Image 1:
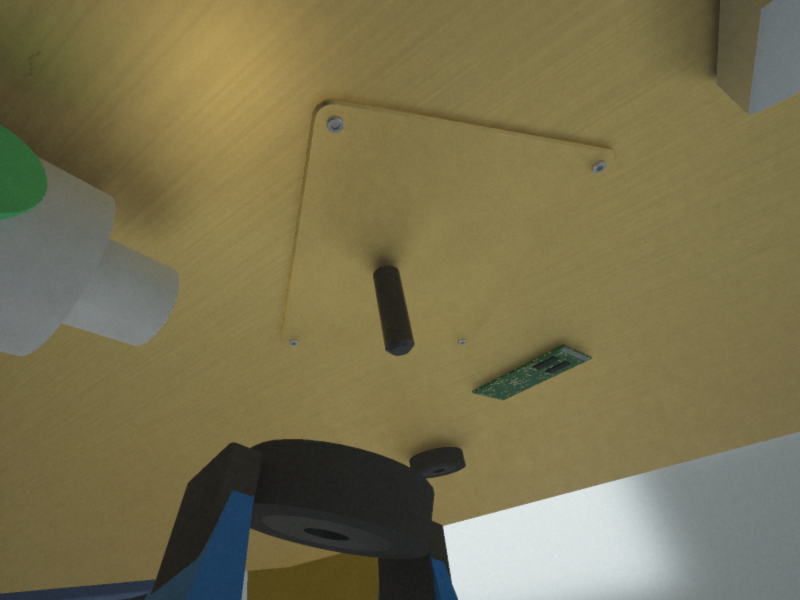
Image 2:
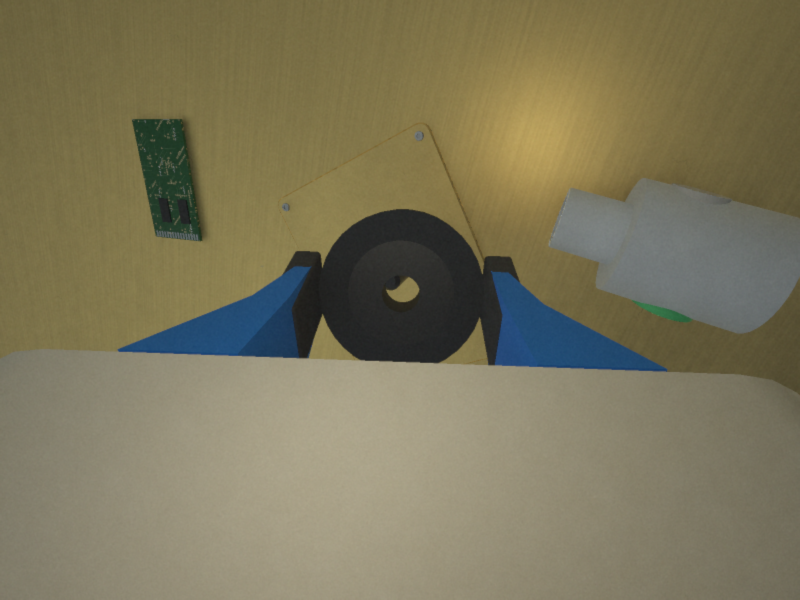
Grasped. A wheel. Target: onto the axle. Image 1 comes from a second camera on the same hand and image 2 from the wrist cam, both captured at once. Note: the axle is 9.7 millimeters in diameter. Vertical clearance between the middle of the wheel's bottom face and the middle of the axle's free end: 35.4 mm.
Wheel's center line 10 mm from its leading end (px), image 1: x=330, y=517
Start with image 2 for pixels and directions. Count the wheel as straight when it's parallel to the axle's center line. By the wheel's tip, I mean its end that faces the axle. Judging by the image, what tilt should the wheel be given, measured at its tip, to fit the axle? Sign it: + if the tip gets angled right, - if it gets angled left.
17°
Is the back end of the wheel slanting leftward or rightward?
It slants rightward.
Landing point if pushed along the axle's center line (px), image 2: x=431, y=257
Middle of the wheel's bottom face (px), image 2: x=402, y=285
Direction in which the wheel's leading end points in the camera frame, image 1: [0.15, -0.77, 0.62]
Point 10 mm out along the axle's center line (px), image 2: x=379, y=288
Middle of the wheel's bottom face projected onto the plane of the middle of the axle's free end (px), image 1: x=329, y=356
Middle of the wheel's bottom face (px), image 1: x=340, y=475
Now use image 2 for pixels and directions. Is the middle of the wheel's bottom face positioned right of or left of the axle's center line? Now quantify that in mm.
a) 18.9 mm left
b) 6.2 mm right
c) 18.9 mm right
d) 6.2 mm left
c
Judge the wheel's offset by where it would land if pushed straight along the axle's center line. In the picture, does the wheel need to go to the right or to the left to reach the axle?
It needs to go to the left.
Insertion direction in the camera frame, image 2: [0.34, -0.35, 0.88]
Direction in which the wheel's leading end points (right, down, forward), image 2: [0.05, -0.22, 0.97]
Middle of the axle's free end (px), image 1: x=400, y=351
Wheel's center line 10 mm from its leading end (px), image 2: x=401, y=291
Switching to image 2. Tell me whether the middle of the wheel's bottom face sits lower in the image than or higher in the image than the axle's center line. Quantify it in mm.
12.2 mm higher
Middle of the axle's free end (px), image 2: x=388, y=280
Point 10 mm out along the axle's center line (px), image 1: x=406, y=379
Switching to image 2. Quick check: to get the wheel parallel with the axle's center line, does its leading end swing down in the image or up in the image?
Up
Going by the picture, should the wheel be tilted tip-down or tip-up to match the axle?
tip-up
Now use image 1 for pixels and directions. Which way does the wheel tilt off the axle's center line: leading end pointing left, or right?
Right
